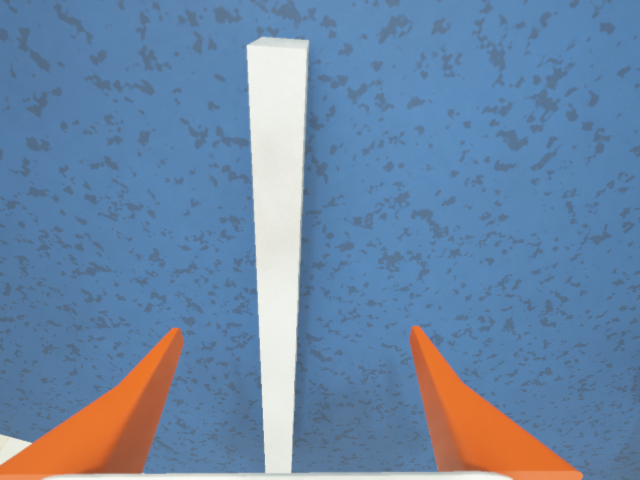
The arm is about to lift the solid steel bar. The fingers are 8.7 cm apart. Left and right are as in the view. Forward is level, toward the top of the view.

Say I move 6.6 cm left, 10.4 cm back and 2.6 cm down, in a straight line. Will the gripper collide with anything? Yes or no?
Yes

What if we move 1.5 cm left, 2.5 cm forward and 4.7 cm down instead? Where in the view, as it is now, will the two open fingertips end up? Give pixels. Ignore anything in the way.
[169, 217] and [362, 215]
